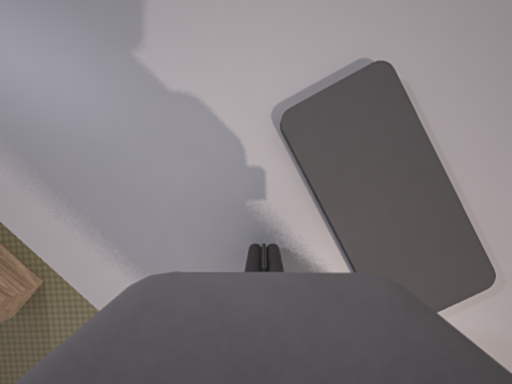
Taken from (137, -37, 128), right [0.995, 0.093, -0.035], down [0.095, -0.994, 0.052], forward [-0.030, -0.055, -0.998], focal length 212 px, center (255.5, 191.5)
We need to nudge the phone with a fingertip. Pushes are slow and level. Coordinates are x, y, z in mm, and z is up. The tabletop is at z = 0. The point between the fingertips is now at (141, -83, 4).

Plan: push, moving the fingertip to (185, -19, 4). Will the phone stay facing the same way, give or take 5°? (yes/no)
no

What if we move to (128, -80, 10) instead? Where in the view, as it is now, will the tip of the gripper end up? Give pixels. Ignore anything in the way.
(241, 253)

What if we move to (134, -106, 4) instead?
(247, 295)
